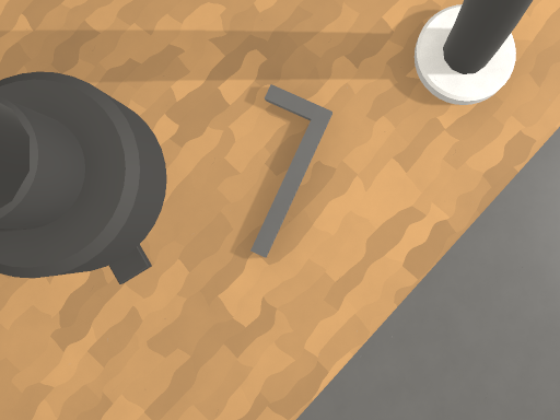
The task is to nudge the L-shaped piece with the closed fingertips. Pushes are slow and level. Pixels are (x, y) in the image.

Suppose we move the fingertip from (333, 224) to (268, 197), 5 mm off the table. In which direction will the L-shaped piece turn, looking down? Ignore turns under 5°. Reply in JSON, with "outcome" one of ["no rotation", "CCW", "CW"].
{"outcome": "CW"}
